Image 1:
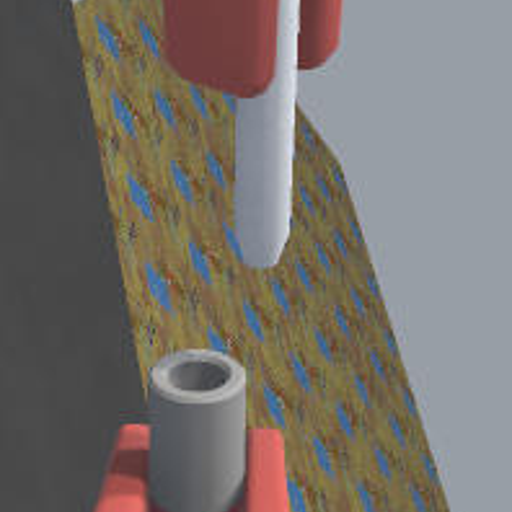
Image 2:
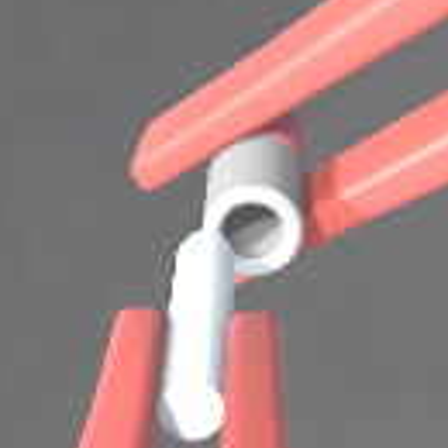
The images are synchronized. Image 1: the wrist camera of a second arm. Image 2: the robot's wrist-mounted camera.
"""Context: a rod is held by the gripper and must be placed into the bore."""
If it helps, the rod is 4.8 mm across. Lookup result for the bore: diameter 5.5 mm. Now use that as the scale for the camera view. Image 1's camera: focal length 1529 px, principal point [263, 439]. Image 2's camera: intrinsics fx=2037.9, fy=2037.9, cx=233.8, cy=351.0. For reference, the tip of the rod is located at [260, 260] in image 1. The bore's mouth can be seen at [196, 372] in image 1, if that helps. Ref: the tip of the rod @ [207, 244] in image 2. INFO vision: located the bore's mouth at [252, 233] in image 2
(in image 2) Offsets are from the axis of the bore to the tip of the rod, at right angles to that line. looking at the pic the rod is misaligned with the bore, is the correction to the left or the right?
to the right
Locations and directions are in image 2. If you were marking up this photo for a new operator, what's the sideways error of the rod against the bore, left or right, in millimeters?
Left, 3.9 mm
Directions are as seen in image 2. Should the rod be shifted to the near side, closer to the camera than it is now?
No
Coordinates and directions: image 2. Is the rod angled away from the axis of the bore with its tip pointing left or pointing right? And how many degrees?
0°
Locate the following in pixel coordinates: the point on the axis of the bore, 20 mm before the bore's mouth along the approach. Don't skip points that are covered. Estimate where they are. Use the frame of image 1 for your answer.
[197, 172]
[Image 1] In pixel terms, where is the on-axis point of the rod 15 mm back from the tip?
[265, 98]
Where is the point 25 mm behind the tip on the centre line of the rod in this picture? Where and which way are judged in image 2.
[193, 388]
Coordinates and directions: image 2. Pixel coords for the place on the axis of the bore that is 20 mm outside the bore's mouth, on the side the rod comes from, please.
[247, 336]
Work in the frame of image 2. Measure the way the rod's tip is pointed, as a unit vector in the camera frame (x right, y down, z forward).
[0.03, -0.47, 0.88]
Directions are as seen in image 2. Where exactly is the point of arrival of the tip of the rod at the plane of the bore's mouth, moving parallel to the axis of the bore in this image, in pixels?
[213, 189]
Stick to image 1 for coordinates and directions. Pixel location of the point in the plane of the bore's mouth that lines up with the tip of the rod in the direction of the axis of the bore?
[257, 372]
